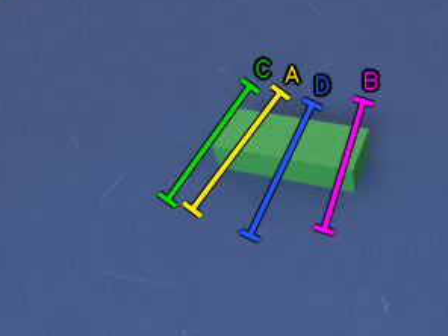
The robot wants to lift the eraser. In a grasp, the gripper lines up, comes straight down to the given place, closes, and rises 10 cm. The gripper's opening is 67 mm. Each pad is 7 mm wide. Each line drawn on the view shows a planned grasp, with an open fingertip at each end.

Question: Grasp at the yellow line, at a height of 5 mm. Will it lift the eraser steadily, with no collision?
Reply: Yes.
